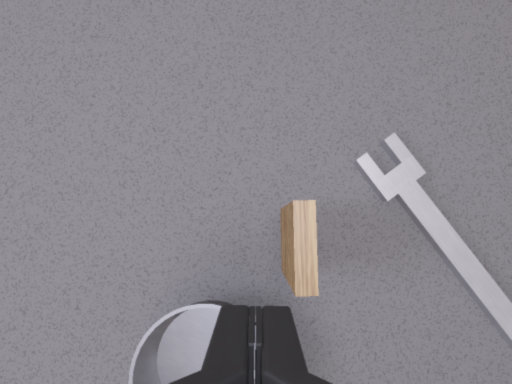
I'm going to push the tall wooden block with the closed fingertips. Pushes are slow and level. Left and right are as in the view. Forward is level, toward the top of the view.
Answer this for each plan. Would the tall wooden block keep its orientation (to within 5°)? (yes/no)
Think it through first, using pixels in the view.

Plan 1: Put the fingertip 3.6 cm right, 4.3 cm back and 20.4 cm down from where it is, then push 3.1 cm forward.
Center of mass: (295, 242)
Path: (294, 304) to (293, 271)
The line of the push goes through the center of mass.
That leaves almost no lever to turn it.
Answer: yes
